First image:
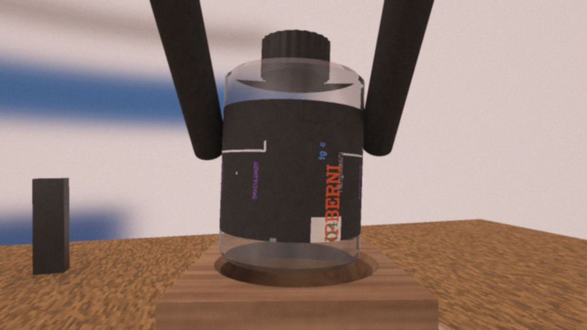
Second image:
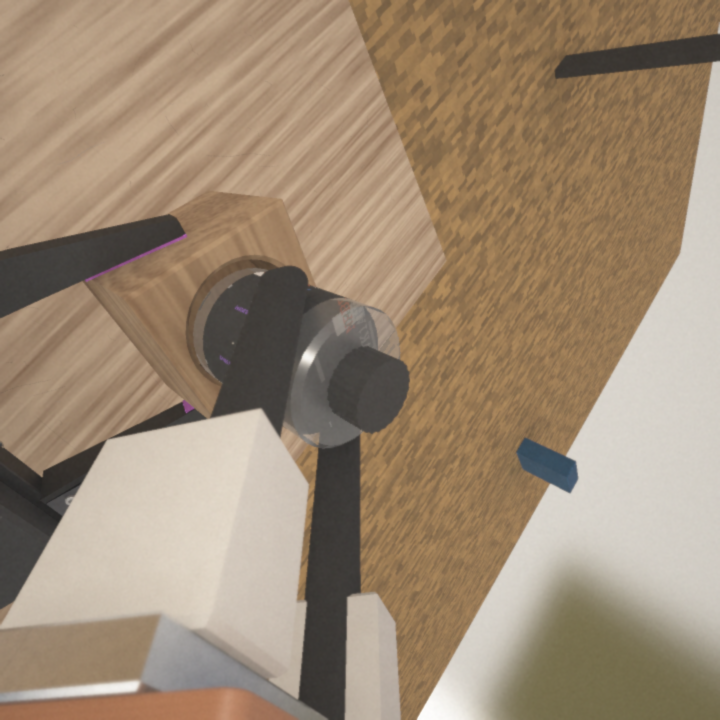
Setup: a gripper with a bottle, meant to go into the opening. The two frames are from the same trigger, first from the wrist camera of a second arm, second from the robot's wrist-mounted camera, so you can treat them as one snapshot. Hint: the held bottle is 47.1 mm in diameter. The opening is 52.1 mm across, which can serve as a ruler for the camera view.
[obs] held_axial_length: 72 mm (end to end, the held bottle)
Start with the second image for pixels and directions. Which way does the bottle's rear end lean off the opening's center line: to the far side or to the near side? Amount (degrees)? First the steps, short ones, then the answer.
If it were straight, the bottle would be seen about 36° from end-on
It's seen about 37° from end-on
Its rear end leans 37 - 36 = 1° to the far side, so its leading end points to the near side
Final answer: far side, 1 degree
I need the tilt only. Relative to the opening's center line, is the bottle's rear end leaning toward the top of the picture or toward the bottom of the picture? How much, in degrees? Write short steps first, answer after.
Leading end at (247, 326)
50 mm back along its center line: (333, 370)
If it were straight, that would be at (332, 366)
The difference has a component of 3.4 px toward the bottom of the picture
At about 3.1 px/mm, that's 3.4 / 3.1 = 1.1 mm
Its rear end leans asin(1.1 / 50) = 1° that way, so its leading end points toward the top of the picture
Final answer: down, 1 degree
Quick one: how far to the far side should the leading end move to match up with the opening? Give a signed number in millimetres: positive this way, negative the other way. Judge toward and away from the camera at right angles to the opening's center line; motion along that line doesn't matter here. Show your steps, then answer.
The second image: leading end at (247, 326), opening at (253, 324)
The first image: leading end at (289, 254), opening at (296, 260)
Let g be the gap along the axis, d the offset away from the second image's camera, and s the offset downward in the second image
s ≈ 1.5 mm
In the second image it looks -1.5 mm out along the axis: 0.59 g + 0.81 d - 0.01 s = -1.5
In the first image it looks 1.9 mm out along the axis: 0.97 g + 0.14 d - 0.21 s = 1.9
Solving: g = 2.8 mm, d = -3.9 mm
Final answer: 3.9
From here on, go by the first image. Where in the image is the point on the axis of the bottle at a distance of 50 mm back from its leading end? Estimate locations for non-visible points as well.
(294, 107)
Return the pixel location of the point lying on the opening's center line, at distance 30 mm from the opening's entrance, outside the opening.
(296, 174)
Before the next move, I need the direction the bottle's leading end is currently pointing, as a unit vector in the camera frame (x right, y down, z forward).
[-0.03, 1.00, -0.02]
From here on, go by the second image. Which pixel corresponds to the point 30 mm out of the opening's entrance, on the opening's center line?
(298, 345)
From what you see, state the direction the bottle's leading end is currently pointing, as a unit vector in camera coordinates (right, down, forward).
[-0.72, -0.33, 0.61]
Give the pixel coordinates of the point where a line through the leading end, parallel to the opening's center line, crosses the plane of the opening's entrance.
(244, 324)
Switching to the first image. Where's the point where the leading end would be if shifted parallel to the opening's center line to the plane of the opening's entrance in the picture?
(289, 262)
